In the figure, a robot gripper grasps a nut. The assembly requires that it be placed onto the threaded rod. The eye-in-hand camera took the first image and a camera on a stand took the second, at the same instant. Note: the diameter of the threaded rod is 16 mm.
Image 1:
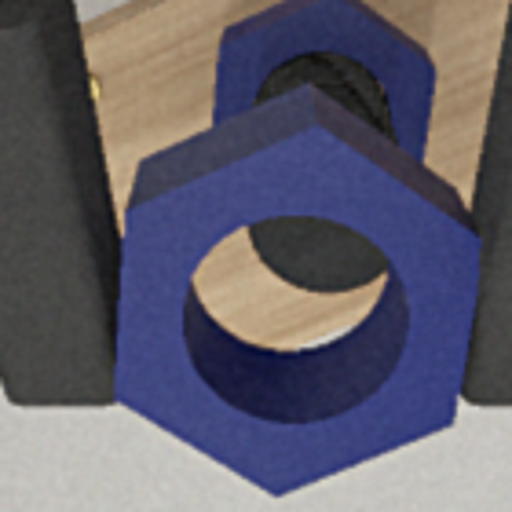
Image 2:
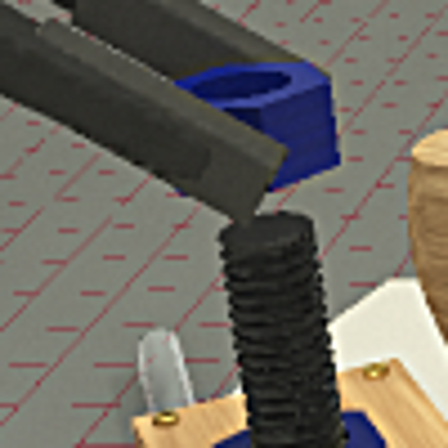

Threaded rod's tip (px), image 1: (329, 217)
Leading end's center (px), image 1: (289, 258)
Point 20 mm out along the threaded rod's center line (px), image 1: (336, 298)
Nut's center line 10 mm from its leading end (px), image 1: (294, 304)
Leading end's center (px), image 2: (251, 169)
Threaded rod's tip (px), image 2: (265, 227)
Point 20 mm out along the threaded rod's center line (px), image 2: (247, 107)
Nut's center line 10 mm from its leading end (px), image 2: (242, 108)
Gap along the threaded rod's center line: 11 mm
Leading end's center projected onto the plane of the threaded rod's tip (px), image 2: (261, 235)
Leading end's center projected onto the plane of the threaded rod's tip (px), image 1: (289, 217)
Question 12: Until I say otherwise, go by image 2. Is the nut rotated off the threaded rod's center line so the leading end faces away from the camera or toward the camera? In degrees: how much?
2° toward
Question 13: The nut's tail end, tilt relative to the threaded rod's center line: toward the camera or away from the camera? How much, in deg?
2° away
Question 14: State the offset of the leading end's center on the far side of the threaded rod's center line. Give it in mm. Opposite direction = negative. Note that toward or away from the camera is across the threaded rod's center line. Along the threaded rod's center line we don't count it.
-4
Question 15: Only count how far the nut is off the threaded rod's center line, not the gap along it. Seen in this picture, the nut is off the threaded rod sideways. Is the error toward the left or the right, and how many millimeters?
Toward the left, 1 mm
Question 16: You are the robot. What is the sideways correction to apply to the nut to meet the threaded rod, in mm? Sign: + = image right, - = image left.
+1 mm
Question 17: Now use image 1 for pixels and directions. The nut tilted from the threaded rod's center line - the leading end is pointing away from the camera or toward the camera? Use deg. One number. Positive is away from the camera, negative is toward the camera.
-1
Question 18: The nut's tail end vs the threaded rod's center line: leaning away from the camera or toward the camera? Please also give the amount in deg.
1° away
